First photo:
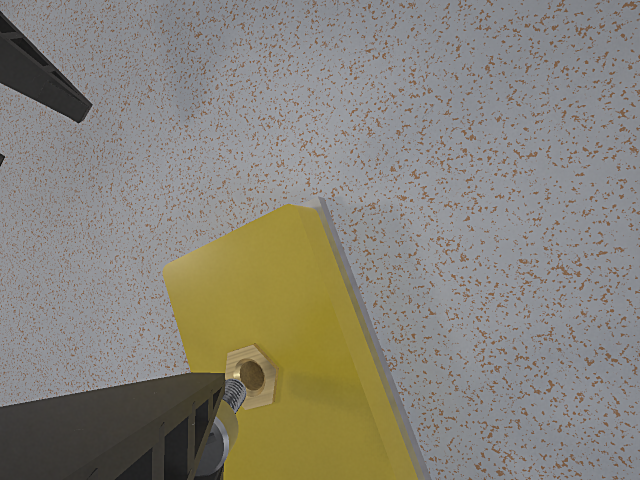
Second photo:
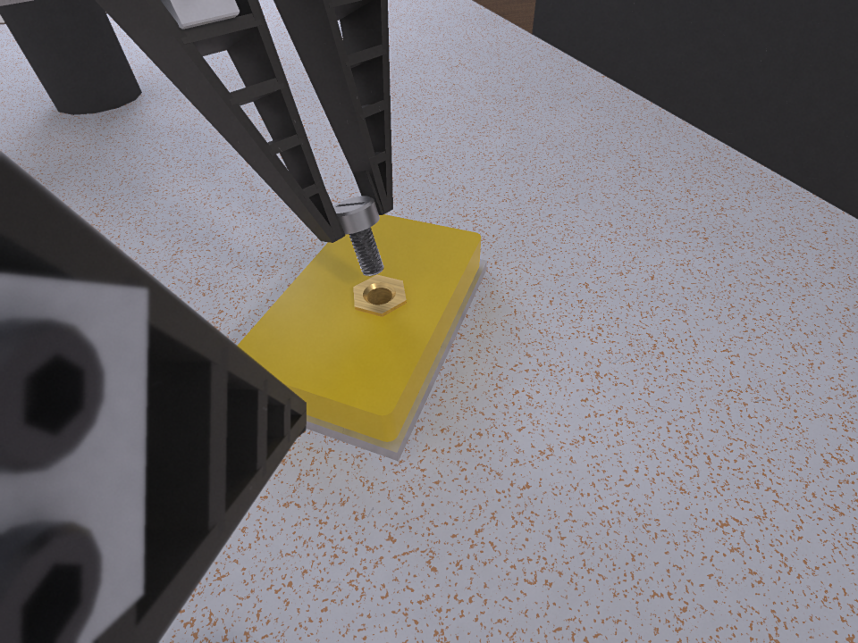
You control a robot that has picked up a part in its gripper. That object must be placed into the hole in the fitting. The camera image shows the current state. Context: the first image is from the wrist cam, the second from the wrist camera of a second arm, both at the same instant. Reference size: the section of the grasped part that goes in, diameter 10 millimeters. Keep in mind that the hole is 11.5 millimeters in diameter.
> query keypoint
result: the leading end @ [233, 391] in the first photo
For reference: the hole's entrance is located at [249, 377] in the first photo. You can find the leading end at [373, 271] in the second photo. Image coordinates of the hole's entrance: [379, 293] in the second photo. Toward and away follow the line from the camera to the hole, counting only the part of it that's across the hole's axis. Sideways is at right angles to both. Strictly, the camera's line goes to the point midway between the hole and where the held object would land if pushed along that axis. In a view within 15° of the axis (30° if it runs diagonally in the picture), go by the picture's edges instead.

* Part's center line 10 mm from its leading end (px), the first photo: [222, 405]
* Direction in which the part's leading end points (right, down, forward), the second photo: [0.24, 0.81, 0.54]
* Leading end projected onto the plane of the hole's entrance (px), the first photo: [253, 378]
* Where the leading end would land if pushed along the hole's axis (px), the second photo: [376, 291]
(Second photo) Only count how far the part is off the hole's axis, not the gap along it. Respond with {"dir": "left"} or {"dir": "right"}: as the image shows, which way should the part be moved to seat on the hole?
{"dir": "right"}
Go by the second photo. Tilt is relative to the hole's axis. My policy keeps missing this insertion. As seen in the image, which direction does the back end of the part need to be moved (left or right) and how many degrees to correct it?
Right, 10 degrees
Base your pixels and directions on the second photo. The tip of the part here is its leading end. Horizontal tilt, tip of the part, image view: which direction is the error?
Right
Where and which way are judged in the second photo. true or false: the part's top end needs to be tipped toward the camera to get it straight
true
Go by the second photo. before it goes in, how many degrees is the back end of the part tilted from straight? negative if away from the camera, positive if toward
-15°
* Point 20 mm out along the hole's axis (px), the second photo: [374, 258]
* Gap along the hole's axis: 12.0 mm
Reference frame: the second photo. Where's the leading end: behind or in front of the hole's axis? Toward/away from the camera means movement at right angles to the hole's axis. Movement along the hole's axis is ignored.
Behind
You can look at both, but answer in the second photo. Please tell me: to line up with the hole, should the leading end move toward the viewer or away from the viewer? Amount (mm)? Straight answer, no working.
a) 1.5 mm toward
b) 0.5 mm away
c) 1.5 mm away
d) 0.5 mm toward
a
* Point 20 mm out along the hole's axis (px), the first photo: [214, 400]
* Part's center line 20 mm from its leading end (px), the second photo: [358, 228]
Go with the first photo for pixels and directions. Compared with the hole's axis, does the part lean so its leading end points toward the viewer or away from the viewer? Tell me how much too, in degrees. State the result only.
14 degrees away
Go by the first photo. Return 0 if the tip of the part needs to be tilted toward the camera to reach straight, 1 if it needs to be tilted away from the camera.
0
